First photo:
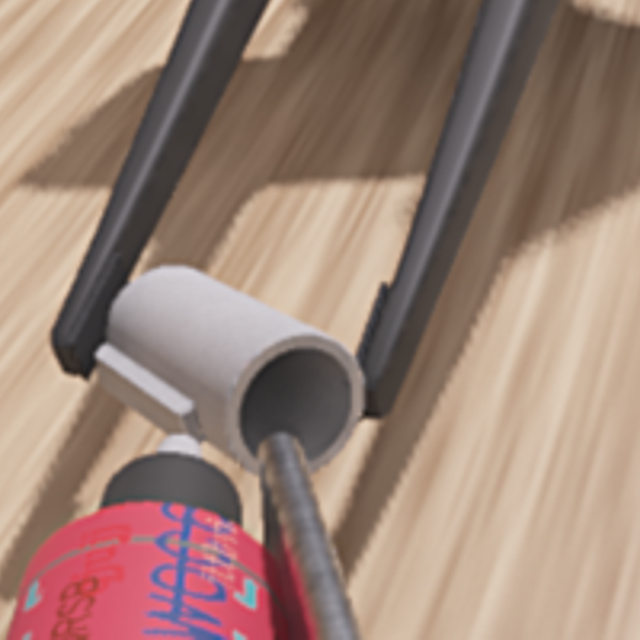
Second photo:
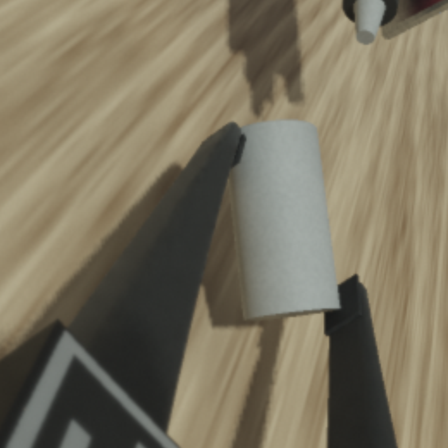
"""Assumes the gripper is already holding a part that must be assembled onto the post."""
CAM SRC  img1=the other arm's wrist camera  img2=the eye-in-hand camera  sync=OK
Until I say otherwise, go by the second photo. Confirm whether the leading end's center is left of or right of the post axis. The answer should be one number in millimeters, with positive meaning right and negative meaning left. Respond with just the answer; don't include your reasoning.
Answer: -15.9
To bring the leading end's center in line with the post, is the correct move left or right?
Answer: Right
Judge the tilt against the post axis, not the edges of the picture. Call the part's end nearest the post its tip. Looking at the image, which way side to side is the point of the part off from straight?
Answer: Left
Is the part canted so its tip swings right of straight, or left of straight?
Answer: Left
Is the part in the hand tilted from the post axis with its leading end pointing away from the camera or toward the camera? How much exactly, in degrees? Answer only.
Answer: Toward, 25°
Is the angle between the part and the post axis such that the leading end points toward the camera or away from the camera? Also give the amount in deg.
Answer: Toward, 25°
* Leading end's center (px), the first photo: [296, 408]
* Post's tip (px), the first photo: [179, 453]
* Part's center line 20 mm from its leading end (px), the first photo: [219, 363]
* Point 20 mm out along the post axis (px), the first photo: [192, 361]
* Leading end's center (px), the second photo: [270, 133]
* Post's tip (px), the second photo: [365, 37]
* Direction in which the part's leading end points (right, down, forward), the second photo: [-0.13, -0.98, 0.16]
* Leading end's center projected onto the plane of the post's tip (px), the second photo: [292, 31]
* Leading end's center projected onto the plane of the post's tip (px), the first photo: [296, 551]
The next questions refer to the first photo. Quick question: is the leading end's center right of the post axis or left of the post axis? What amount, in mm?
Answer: Right, 11.8 mm
